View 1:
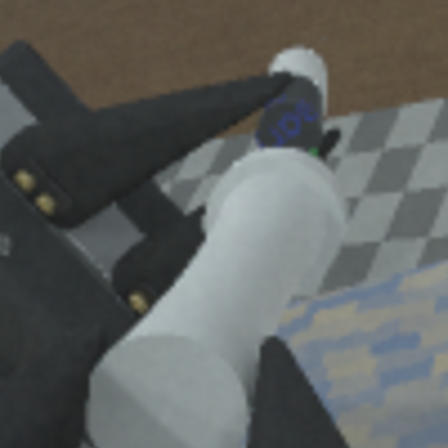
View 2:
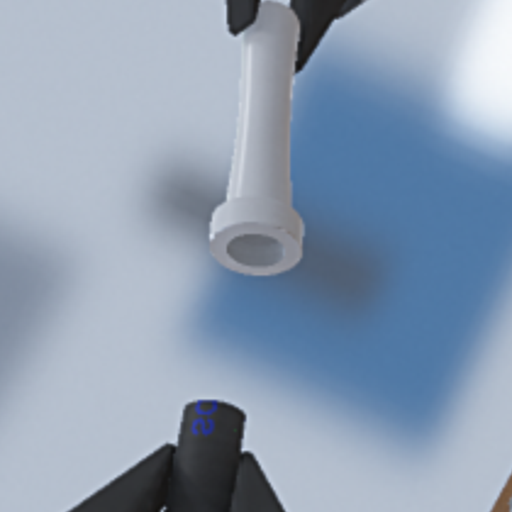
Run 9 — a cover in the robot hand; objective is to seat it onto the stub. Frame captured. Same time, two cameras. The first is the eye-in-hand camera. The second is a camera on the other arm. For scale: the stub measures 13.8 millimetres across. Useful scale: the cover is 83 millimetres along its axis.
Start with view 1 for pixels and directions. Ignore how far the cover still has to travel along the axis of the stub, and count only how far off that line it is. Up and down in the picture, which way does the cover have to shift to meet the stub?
Up

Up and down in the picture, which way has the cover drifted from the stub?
Down

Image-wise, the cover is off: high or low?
Low

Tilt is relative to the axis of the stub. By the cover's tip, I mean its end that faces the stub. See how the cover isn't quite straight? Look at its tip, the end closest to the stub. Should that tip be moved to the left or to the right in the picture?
Left
